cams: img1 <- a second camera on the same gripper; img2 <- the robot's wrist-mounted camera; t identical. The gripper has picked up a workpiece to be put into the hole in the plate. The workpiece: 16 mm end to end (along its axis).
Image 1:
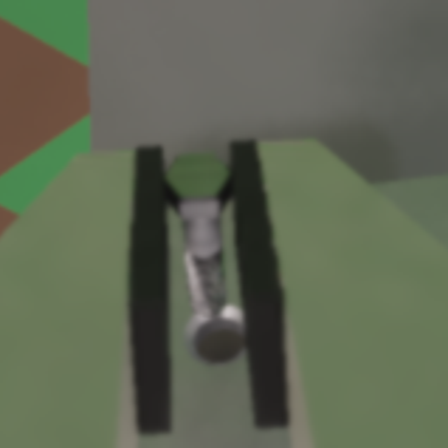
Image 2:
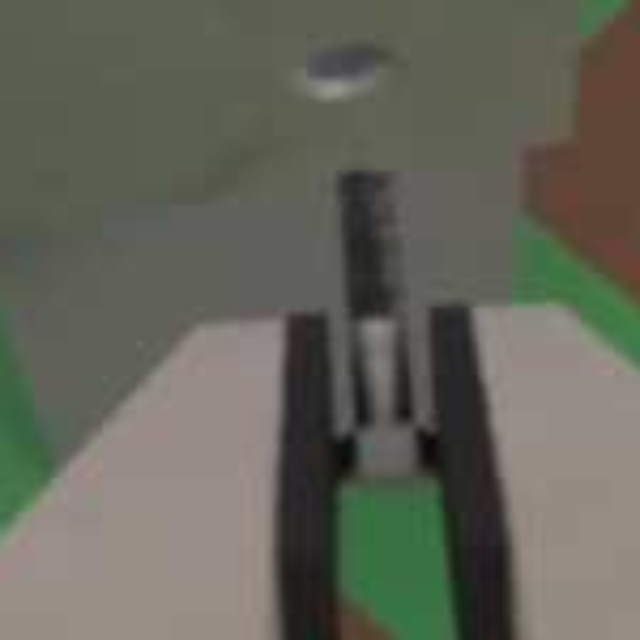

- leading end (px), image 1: (208, 305)
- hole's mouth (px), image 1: (218, 335)
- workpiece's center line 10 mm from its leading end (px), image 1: (201, 225)
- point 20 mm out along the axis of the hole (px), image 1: (180, 194)
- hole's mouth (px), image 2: (345, 72)
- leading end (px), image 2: (365, 174)
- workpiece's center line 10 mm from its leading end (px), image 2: (379, 365)
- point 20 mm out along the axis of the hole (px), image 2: (413, 435)
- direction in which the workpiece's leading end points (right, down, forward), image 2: [-0.05, -0.95, 0.32]
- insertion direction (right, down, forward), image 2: [-0.14, -0.91, 0.38]
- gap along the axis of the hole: 0.63 cm
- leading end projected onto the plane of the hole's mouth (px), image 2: (344, 63)
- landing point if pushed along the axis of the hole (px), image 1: (219, 346)
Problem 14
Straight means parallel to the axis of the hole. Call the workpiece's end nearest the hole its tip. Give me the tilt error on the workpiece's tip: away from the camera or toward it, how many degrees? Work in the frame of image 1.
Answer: Toward the camera, 3°
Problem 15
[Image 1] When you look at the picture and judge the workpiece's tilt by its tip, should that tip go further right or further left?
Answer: The tip should go further right.
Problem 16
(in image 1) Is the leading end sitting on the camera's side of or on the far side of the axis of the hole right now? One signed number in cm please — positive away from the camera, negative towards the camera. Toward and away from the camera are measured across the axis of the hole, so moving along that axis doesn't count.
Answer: -0.10
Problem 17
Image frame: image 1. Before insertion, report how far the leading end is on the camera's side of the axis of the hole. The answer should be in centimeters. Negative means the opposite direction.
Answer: 0.10
